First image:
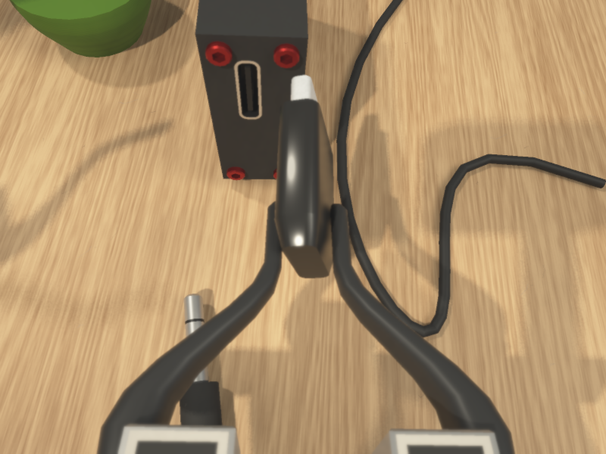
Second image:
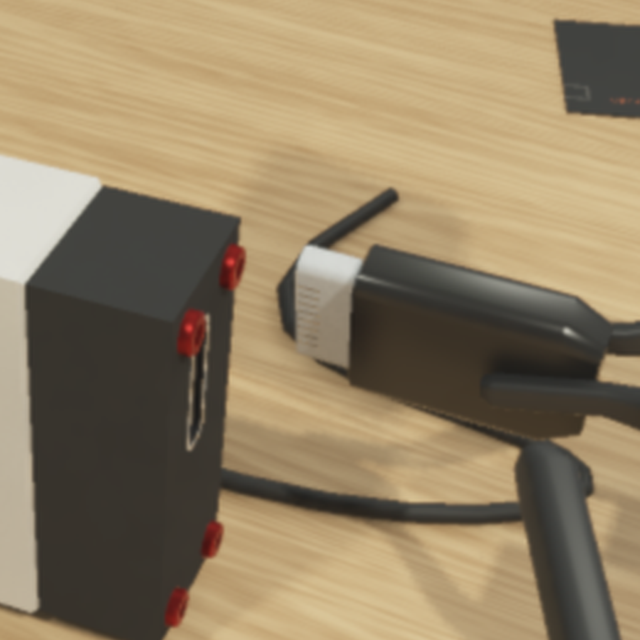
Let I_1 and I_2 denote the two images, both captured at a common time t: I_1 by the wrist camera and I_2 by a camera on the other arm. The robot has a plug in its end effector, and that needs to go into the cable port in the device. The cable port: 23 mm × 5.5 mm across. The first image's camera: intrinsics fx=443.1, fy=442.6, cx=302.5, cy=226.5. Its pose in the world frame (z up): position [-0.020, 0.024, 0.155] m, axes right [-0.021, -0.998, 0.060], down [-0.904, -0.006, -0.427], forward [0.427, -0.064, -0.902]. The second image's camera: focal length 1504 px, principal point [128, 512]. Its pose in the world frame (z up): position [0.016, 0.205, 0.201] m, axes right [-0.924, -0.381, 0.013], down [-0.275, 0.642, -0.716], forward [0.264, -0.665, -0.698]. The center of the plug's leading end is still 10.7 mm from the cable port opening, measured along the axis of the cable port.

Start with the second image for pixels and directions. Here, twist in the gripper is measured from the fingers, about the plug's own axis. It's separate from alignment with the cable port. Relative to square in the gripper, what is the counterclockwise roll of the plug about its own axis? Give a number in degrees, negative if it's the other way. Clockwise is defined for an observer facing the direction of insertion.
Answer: 15
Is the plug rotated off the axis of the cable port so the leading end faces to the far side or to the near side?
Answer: Far side
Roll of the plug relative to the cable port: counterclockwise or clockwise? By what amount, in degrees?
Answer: Counterclockwise, 15°
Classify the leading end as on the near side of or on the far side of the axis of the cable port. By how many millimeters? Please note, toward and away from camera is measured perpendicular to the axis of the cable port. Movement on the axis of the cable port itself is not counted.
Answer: Far side, 8.7 mm
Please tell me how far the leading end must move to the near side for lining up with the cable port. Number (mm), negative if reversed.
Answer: 8.7
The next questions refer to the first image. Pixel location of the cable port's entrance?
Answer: [249, 92]
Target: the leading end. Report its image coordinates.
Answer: [308, 104]
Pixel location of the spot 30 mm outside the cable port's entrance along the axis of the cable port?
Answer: [245, 178]
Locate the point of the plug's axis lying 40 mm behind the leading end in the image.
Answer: [307, 237]
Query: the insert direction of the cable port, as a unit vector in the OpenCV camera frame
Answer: [-0.02, -0.90, 0.43]
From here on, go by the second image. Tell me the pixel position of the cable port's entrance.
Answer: [197, 384]
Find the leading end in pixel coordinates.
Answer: [301, 301]
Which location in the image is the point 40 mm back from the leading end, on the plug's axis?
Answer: [552, 369]
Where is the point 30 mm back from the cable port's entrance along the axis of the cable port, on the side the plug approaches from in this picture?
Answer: [384, 434]
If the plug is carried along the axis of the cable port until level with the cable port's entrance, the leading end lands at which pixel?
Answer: [237, 285]
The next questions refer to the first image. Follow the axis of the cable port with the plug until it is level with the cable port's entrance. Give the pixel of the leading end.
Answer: [307, 75]
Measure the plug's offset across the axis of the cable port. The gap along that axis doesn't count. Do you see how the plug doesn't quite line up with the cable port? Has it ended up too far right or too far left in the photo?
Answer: It's ended up too far right.
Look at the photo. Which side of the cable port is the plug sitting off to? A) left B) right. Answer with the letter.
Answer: B
